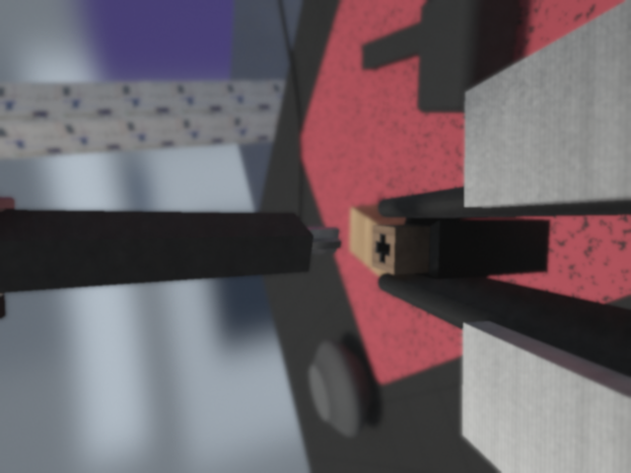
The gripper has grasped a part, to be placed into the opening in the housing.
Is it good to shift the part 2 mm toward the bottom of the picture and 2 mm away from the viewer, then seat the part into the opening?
No. Turn the part 18° anticlockwise, as seen from its back end. Then make that move, and slide it straight in.
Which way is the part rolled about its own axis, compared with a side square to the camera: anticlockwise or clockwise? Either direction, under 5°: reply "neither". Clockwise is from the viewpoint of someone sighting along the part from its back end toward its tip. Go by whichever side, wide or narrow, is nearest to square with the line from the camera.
clockwise
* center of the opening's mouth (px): x=382, y=248
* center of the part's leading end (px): x=337, y=239
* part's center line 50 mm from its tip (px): x=34, y=247
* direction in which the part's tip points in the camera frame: [0.94, -0.01, 0.35]
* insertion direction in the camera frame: [0.94, -0.01, 0.35]
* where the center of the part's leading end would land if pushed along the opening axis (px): x=387, y=238
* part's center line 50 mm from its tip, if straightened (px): x=34, y=247
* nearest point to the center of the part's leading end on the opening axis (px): x=333, y=250
